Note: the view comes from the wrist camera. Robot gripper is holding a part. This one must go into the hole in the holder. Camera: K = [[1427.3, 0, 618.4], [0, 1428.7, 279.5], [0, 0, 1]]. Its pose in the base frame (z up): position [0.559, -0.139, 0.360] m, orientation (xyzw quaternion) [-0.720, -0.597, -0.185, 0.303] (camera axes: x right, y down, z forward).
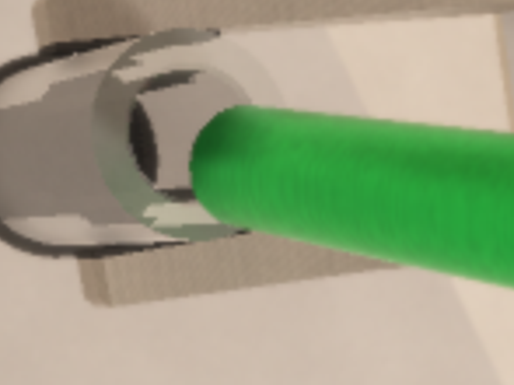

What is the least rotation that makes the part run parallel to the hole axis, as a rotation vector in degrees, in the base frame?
[1, -8, 0]
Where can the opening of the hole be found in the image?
(196, 134)
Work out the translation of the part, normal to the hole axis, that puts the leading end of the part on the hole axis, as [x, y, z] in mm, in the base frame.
[-3.3, -3.8, 0.8]
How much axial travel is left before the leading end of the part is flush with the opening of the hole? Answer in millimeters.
2 mm
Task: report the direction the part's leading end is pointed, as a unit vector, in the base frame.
[-0.35, -0.04, -0.93]
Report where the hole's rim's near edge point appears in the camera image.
(133, 142)
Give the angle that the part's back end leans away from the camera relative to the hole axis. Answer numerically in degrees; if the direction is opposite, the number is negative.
1
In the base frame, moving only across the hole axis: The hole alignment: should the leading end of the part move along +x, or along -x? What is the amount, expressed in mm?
3 mm -x
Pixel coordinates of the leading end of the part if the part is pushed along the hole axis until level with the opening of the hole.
(235, 167)
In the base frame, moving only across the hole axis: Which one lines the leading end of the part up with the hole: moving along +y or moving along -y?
-y
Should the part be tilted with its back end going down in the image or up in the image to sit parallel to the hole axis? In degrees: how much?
8 degrees up
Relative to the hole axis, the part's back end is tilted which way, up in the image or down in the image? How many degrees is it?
8 degrees down
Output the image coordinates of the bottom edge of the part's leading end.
(251, 226)
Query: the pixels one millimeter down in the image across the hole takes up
10.3
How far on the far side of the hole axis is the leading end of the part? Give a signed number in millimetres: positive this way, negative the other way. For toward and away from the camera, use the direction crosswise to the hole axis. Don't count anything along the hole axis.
4
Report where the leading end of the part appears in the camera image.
(246, 166)
